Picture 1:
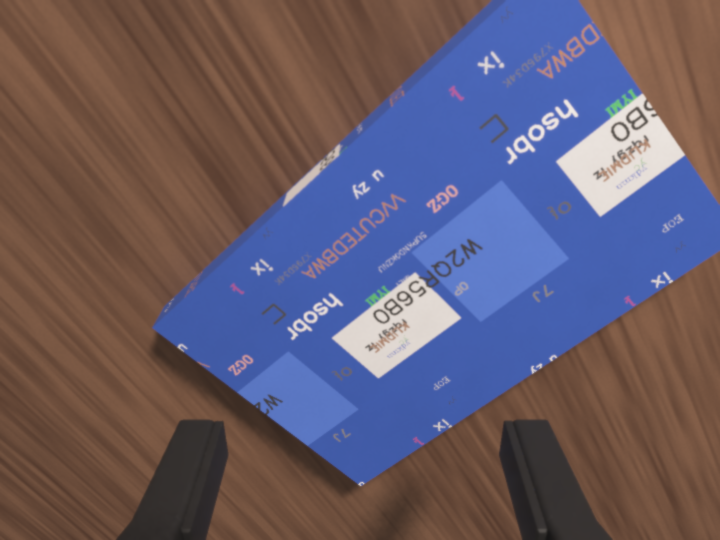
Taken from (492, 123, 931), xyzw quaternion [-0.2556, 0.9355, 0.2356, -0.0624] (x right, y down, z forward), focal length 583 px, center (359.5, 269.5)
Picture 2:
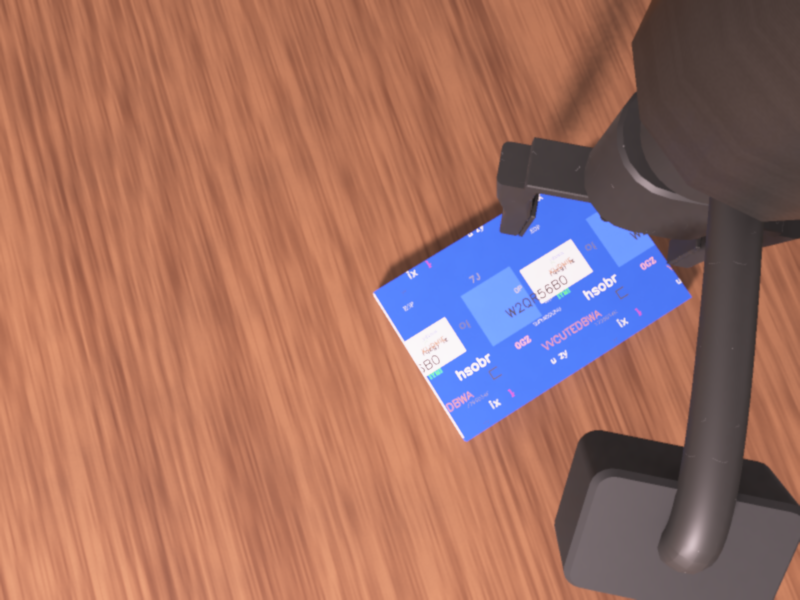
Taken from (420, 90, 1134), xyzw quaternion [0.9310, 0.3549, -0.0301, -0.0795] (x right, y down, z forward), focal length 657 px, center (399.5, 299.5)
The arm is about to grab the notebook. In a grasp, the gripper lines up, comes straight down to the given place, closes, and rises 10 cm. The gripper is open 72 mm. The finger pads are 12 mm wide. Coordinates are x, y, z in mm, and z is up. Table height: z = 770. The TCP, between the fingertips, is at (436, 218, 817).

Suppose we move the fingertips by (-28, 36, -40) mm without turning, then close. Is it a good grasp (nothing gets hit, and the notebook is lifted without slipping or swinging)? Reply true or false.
false

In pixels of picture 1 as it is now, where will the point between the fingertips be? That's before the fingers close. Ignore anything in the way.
(379, 449)

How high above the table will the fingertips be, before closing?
7 mm
